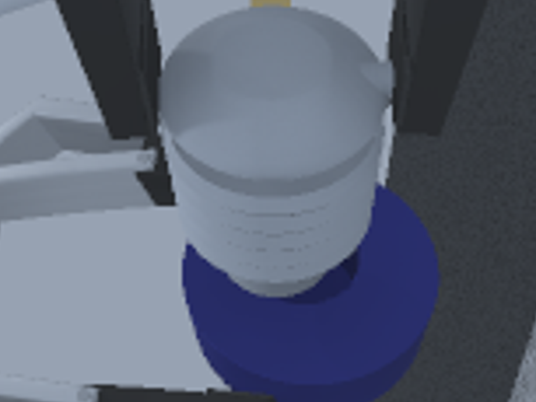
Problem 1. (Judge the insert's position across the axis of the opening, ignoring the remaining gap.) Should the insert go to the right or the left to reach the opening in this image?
The right
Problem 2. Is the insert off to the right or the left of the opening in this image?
The left
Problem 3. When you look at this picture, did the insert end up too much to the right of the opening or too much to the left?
left
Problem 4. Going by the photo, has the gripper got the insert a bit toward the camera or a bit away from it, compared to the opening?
A bit toward the camera, 3 mm.
